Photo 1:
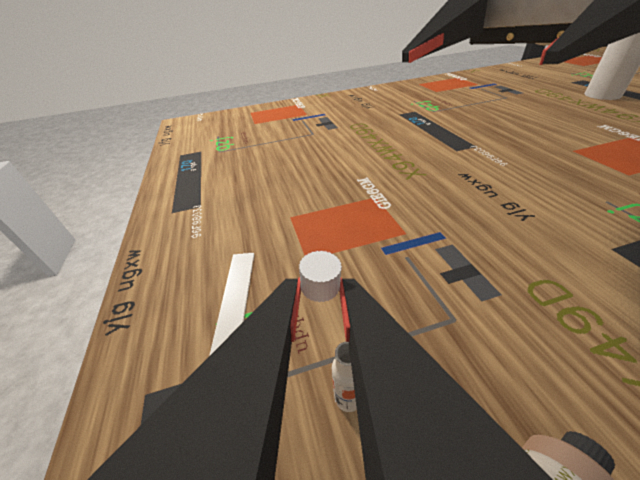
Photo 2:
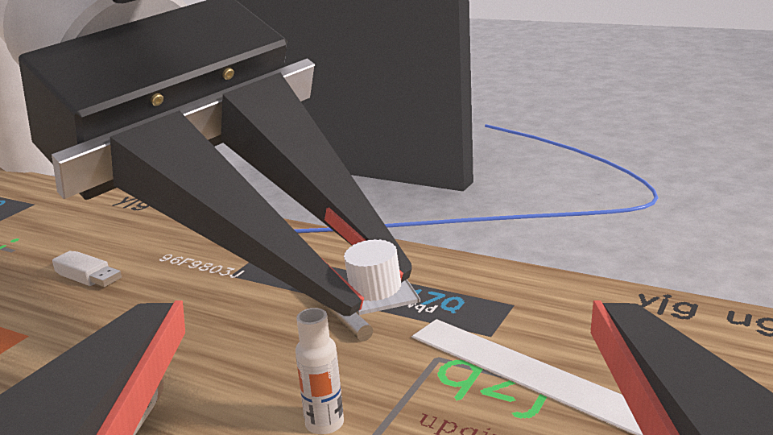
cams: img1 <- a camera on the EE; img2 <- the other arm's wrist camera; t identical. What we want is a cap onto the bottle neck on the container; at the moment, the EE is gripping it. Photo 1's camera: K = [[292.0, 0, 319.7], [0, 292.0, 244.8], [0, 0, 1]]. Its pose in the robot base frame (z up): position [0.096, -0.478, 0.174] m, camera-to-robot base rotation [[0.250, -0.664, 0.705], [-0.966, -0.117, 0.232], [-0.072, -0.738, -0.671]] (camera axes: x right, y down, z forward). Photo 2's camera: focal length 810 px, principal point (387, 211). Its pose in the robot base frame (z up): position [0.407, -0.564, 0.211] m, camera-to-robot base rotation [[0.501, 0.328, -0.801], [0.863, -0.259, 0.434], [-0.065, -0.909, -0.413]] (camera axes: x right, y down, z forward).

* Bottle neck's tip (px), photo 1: (347, 353)
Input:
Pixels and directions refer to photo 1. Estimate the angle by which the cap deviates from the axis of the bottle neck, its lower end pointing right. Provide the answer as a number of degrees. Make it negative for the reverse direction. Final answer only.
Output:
-4.1
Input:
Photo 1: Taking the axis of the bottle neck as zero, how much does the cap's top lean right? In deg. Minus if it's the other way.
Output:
4.1
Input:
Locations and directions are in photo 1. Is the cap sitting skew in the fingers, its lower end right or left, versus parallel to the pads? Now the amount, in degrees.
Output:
0.0°
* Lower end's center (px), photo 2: (375, 286)
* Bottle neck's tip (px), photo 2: (311, 315)
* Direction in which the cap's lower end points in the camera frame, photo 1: [0.00, 0.73, 0.68]
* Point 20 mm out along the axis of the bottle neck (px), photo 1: (347, 328)
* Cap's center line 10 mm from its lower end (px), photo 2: (371, 262)
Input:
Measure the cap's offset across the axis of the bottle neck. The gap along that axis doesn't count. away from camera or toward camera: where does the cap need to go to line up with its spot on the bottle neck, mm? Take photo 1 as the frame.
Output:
toward camera, 25.6 mm
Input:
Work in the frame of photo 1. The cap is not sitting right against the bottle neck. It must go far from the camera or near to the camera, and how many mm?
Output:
Near to the camera, by 25.6 mm.
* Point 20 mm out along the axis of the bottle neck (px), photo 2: (306, 269)
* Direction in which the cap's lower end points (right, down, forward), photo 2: [0.13, 0.89, 0.45]
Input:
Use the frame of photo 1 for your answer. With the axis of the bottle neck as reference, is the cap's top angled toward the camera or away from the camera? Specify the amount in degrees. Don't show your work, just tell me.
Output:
Toward, 0.9°
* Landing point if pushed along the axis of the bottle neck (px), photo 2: (378, 326)
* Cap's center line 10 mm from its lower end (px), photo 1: (320, 271)
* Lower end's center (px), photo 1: (320, 286)
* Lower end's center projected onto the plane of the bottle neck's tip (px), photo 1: (322, 307)
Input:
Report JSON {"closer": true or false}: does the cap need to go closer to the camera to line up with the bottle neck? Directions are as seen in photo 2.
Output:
{"closer": false}
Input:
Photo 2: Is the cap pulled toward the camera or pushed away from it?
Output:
pulled
